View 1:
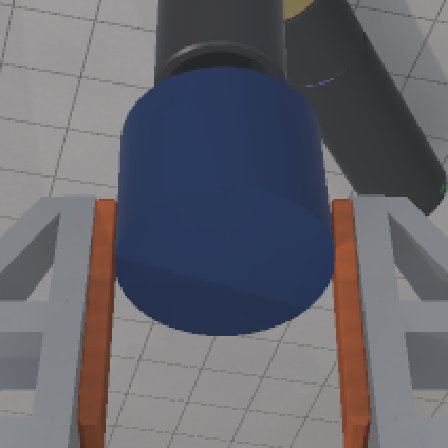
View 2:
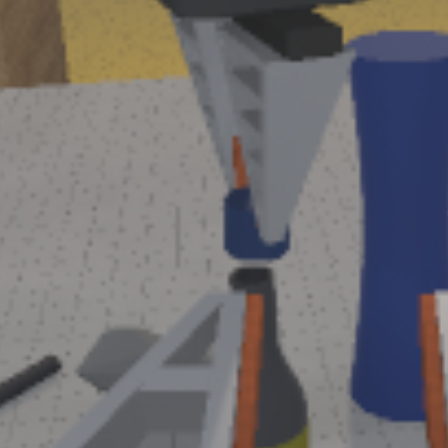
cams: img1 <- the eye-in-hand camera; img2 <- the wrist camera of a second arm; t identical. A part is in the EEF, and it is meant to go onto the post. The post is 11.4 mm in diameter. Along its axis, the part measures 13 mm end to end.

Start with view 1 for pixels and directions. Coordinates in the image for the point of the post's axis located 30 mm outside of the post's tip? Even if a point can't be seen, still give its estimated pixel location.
(219, 405)
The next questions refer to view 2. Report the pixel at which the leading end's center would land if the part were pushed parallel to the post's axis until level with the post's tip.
(258, 273)
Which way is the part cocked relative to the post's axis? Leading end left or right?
Left
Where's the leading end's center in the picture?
(256, 247)
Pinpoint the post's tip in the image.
(251, 274)
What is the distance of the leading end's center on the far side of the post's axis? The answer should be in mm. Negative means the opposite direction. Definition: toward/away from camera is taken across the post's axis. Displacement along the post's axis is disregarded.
0
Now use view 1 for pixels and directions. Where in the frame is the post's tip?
(220, 90)
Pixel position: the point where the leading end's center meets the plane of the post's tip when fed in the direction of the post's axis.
(221, 77)
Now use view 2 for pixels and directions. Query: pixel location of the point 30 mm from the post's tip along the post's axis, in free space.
(244, 162)
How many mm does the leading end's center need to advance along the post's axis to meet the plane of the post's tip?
7 mm
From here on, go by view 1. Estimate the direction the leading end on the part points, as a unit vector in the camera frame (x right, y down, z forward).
[-0.03, -0.60, 0.80]
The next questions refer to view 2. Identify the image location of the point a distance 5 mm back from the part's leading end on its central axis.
(257, 229)
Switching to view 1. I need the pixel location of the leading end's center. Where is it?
(220, 140)
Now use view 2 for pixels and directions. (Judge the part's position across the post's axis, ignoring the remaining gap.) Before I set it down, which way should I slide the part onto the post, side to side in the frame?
Left
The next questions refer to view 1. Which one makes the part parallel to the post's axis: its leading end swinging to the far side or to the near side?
Near side
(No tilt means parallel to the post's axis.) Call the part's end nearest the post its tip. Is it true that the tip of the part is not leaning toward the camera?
Yes
